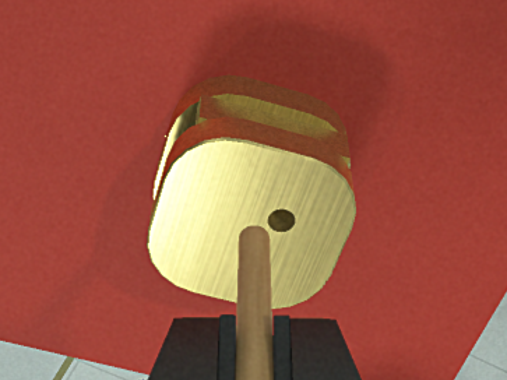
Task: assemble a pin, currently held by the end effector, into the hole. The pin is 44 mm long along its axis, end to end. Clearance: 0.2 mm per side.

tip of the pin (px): [254, 239]
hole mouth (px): [281, 220]
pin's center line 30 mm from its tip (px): [254, 357]
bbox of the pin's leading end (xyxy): [238, 225, 269, 252]
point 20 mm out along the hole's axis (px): [283, 289]
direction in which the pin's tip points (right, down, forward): [0.02, -0.53, 0.84]
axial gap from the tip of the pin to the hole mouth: 30.7 mm
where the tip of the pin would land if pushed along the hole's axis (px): [255, 134]
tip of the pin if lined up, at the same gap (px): [284, 331]
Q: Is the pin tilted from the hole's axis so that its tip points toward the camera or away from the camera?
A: away
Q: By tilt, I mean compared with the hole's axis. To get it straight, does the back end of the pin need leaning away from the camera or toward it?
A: Away from the camera
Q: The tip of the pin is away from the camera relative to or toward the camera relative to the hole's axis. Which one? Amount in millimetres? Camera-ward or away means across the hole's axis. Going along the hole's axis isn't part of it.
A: toward, 17.6 mm
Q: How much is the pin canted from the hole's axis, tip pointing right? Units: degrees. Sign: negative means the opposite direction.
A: 0
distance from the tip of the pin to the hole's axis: 18.2 mm
